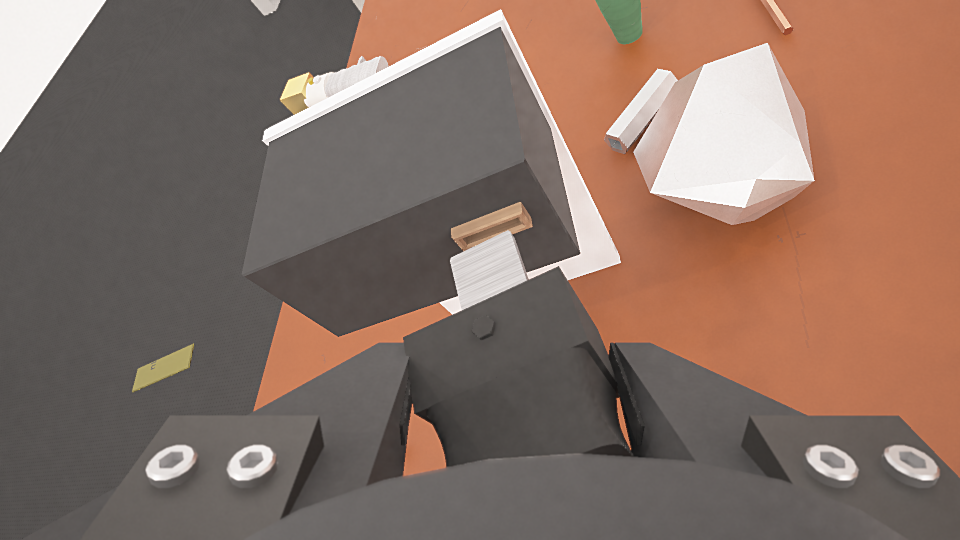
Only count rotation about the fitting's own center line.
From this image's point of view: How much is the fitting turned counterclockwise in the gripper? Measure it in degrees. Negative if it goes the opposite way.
25
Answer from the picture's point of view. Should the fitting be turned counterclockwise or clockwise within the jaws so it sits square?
clockwise
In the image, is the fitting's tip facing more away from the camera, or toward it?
away
